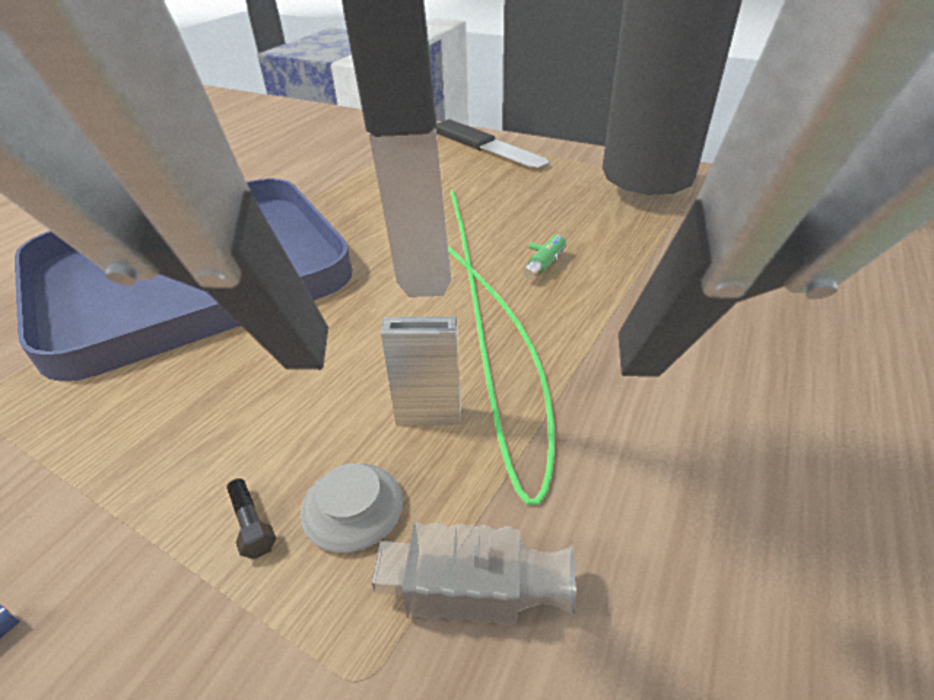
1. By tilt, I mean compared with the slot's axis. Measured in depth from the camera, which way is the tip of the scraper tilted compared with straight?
Away from the camera

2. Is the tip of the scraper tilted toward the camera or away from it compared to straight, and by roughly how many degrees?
Away from the camera, 2°

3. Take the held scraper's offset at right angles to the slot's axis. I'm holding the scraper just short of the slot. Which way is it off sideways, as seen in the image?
Right.

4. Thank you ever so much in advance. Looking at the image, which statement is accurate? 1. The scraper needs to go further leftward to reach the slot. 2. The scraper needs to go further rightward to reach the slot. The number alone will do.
1

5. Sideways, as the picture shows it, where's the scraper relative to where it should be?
Too far right

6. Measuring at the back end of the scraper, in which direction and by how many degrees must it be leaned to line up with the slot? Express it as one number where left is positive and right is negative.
-3°

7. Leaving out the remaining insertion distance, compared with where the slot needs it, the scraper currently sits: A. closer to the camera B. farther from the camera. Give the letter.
A

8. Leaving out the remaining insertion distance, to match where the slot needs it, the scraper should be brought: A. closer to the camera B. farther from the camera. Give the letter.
B

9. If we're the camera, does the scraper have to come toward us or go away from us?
away from us
